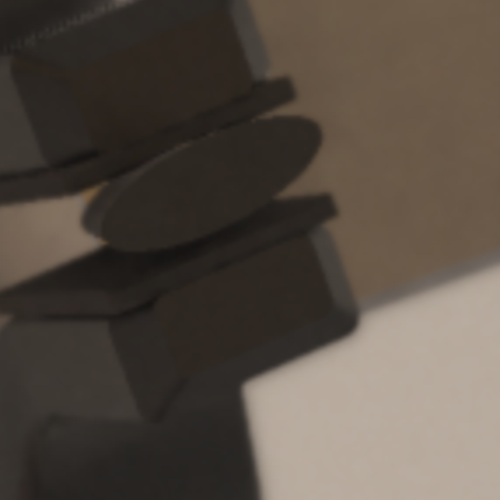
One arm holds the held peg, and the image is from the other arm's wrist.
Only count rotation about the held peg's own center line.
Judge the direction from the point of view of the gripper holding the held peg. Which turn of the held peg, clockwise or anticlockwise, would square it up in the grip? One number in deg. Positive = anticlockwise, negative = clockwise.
5
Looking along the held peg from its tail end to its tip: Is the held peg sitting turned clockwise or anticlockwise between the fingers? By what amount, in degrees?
5° clockwise
